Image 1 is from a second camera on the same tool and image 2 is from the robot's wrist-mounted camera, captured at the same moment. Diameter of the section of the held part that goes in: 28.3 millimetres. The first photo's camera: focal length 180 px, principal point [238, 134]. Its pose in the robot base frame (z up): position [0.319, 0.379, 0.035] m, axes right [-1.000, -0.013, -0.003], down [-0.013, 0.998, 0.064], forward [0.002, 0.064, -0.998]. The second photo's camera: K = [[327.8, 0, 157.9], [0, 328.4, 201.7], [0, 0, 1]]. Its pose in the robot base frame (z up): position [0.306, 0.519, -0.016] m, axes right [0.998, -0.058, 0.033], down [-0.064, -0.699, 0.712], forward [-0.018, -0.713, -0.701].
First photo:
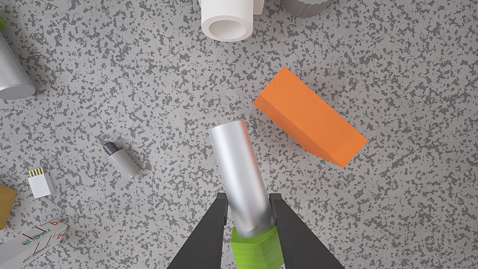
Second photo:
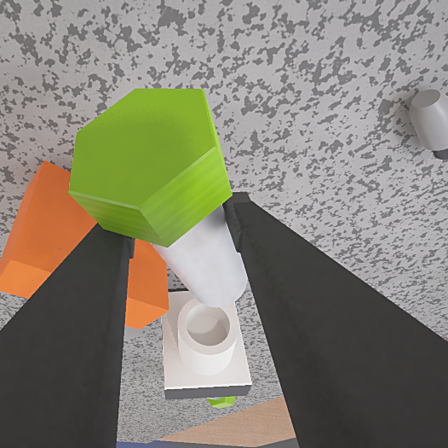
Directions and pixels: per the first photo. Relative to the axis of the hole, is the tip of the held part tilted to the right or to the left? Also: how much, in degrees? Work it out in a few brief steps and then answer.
Tip at [226, 124]
50 mm back along its center line: [245, 189]
If it were straight, that would be at [225, 190]
The difference has a component of 19.5 px to the right
At about 1.34 px/mm, that's 19.5 / 1.34 = 14.6 mm
Its rear end leans asin(14.6 / 50) = 17° that way, so its tip points to the left
=> left, 17°
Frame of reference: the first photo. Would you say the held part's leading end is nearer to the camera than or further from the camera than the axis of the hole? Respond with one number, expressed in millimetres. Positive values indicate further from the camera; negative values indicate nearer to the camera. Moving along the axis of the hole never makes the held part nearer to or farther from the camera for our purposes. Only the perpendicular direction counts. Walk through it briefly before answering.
The first photo: tip at [226, 124], hole at [227, 30]
The second photo: tip at [217, 278], hole at [207, 323]
Let g be the gap along the axis, d the offset away from the first photo's camera, and s the offset to the right in the first photo
s ≈ -0.4 mm
In the first photo it looks 60.8 mm out along the axis: 0.9 g + 0.44 d = 60.8
In the second photo it looks 20.8 mm out along the axis: 0.41 g + 0.9 d - 0.16 s = 20.8
Solving: g = 72.4 mm, d = -10.0 mm
=> -10.0
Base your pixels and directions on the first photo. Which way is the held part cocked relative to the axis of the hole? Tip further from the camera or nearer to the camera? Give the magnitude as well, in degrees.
further, 9°
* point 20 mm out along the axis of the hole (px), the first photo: [227, 56]
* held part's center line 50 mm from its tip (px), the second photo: [188, 227]
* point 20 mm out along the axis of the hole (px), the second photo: [209, 309]
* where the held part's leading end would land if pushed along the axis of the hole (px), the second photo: [209, 339]
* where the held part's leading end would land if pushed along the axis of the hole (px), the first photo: [226, 22]
